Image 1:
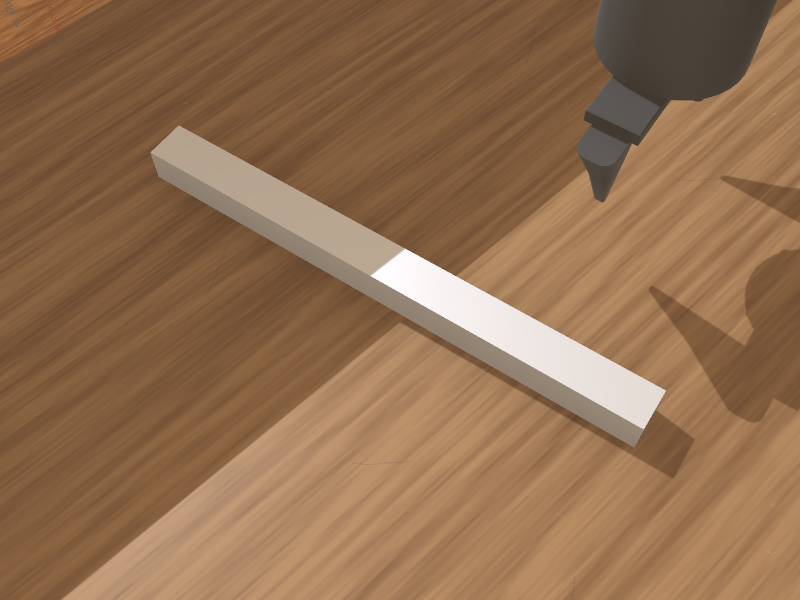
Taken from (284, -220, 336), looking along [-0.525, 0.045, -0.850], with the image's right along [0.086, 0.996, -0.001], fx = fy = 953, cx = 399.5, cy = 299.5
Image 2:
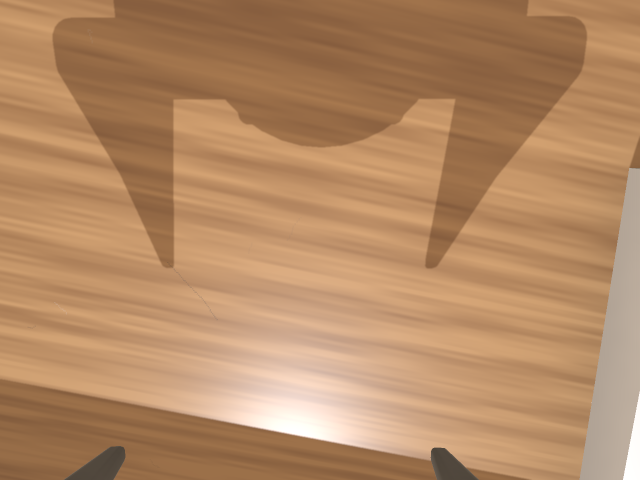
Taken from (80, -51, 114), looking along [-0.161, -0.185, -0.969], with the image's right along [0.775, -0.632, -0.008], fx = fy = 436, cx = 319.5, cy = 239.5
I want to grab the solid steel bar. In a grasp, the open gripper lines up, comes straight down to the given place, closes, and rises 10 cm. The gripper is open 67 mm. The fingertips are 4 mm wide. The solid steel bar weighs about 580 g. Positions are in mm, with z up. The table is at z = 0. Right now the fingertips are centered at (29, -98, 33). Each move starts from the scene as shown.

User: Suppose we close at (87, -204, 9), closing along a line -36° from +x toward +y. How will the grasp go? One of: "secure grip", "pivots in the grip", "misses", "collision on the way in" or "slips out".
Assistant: secure grip

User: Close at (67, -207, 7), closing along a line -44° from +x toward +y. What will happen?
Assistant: It's held firmly, and lifts cleanly.

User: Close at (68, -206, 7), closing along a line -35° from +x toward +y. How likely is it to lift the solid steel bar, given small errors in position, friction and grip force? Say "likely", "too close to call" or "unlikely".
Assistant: likely

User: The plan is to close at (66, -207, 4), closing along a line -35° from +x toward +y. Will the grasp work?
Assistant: Yes

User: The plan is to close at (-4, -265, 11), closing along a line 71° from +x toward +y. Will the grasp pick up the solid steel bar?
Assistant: No

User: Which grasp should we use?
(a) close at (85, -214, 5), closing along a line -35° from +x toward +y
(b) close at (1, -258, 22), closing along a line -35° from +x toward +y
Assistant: (a)

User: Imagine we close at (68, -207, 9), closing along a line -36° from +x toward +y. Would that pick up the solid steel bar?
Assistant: Yes.
